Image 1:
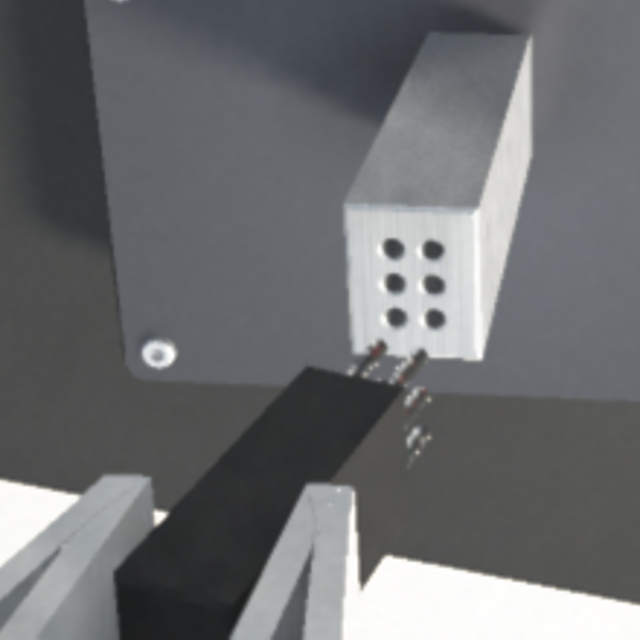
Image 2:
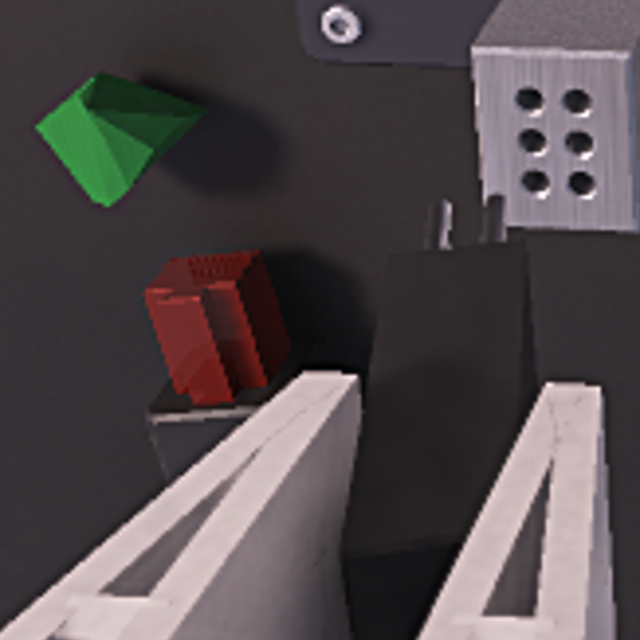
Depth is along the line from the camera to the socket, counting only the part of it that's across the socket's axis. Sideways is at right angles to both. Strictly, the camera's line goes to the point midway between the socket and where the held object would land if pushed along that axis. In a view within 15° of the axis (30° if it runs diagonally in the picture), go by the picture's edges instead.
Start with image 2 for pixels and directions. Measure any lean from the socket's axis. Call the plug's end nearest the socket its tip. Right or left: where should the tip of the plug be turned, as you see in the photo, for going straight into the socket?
right

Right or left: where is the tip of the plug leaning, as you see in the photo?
left

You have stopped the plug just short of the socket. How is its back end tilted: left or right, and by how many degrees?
Right, 14°

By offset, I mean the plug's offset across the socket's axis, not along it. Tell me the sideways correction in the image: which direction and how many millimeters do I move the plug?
Right, 2 mm

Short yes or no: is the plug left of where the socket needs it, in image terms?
Yes
